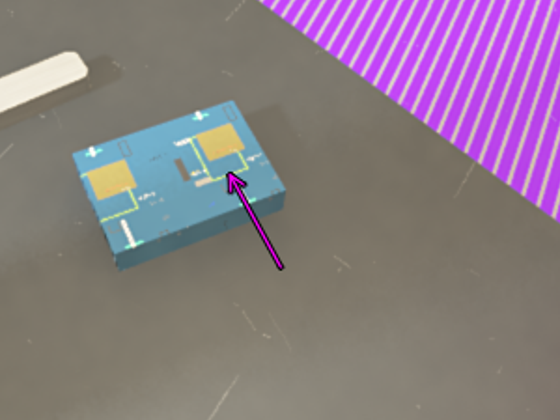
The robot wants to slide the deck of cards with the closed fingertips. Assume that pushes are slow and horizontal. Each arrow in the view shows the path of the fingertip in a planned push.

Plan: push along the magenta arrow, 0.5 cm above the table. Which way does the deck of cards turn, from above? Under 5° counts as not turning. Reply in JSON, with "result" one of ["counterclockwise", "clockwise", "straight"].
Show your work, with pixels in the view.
The push goes from (280, 267) to (230, 175).
In the view, it goes mostly up.
The center of mass is at (178, 181). Projected to the push's height, it's at (179, 186).
The push's line passes right of the center of mass.
Pushing up, right of the center of mass, turns it counterclockwise.
Answer: {"result": "counterclockwise"}
